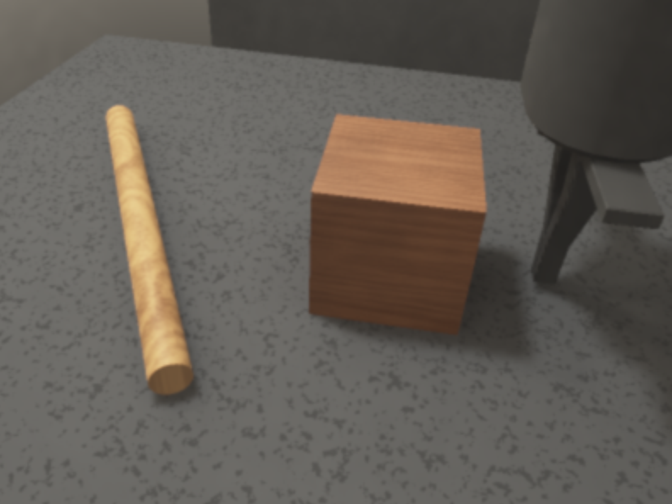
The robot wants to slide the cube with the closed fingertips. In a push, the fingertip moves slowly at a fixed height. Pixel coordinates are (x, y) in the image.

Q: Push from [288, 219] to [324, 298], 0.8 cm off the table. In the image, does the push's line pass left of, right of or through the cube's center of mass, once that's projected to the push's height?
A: Left of it

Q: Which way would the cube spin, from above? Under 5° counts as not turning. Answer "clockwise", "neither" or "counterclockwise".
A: counterclockwise
